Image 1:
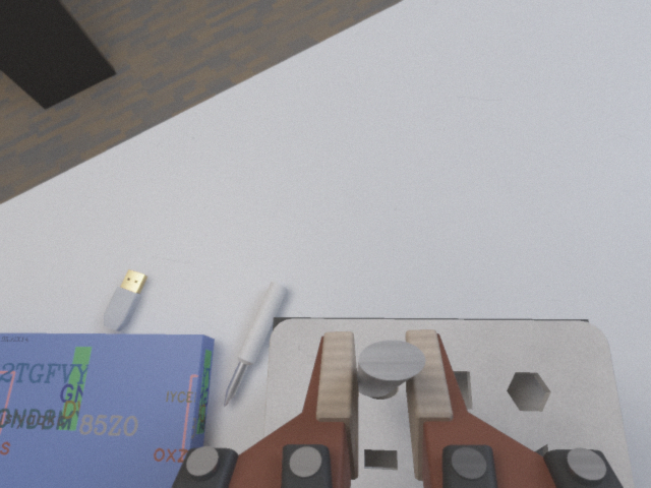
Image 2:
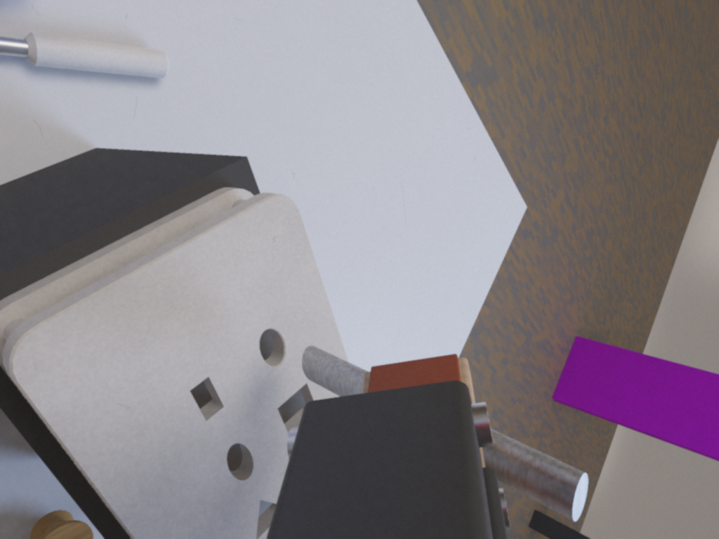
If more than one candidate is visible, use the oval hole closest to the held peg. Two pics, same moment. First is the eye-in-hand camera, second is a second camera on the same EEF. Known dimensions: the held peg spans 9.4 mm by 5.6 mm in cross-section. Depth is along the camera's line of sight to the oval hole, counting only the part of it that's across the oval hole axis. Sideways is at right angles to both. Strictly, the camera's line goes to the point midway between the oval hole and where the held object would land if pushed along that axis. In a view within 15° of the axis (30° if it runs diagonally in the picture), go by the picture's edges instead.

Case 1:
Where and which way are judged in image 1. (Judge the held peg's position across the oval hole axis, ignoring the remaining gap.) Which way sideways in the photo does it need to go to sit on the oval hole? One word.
right

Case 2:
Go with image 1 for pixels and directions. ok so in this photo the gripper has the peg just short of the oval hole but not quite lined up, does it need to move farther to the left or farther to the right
farther to the right

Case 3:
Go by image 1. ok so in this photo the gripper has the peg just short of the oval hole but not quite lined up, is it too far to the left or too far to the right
too far to the left

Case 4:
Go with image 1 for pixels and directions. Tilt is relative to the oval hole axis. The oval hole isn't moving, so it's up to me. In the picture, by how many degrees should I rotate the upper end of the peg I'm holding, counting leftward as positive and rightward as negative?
4°

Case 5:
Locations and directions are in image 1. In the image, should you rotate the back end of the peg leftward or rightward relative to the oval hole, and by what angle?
Leftward, 4°

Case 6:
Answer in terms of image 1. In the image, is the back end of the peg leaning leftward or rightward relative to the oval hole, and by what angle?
Rightward, 4°
